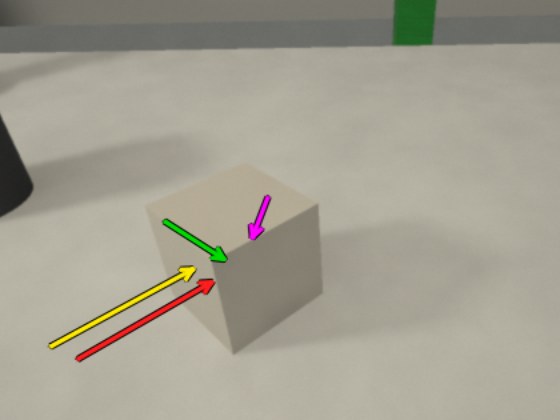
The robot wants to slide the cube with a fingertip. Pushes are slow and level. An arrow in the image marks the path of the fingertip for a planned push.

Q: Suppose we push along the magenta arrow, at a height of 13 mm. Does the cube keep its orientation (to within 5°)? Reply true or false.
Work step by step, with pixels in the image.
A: The push goes from [267, 197] to [252, 237].
In the image, it goes mostly down.
The center of mass is at [239, 252]. Projected to the push's height, it's at [243, 269].
The push's line passes through the center of mass.
Pushing down, through the center of mass, slides it with almost no turn.
Answer: true
